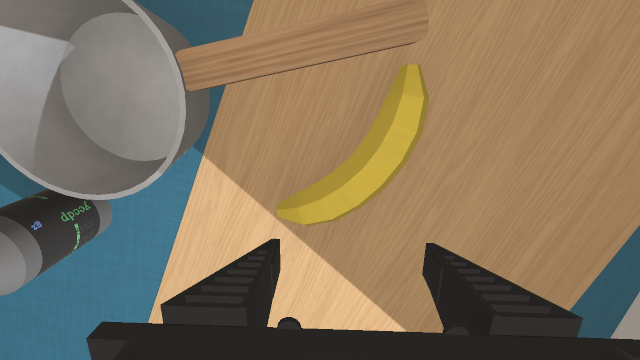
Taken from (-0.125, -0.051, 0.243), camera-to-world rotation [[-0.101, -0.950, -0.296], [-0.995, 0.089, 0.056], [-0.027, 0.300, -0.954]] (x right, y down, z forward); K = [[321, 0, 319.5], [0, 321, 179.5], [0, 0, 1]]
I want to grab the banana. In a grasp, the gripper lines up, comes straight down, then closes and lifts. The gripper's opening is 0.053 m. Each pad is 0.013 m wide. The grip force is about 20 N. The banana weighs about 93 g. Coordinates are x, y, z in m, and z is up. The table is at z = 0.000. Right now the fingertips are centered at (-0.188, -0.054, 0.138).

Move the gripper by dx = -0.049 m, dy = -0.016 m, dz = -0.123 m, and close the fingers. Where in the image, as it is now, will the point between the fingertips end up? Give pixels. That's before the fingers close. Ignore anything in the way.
(366, 227)

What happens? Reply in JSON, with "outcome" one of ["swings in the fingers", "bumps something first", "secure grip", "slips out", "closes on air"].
{"outcome": "bumps something first"}

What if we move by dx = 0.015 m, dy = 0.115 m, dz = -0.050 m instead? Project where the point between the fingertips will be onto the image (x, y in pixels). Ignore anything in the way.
(123, 196)

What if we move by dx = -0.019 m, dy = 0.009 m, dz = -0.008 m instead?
(332, 287)

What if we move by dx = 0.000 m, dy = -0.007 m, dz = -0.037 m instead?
(361, 214)
